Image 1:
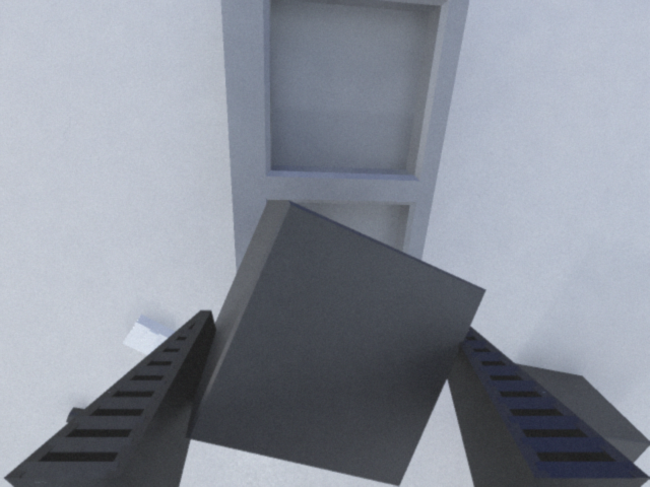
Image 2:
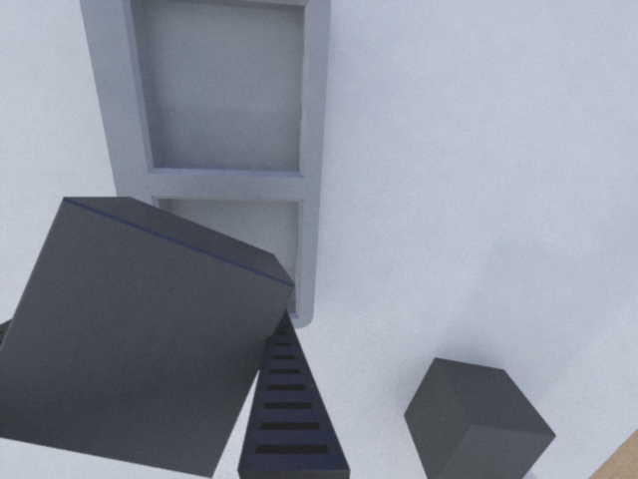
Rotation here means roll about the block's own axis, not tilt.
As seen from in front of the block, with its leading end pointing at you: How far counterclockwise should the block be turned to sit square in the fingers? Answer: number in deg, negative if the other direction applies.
-24
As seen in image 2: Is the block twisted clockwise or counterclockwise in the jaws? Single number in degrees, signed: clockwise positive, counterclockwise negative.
24
